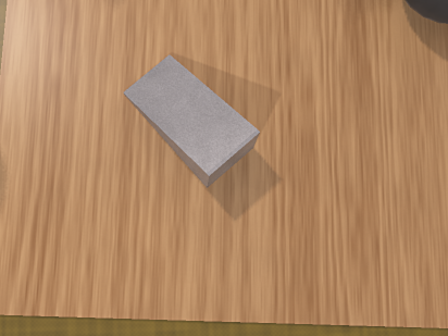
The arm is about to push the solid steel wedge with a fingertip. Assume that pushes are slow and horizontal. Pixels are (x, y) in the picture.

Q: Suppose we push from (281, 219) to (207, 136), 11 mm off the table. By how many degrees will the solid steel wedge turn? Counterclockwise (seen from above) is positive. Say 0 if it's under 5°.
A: 0
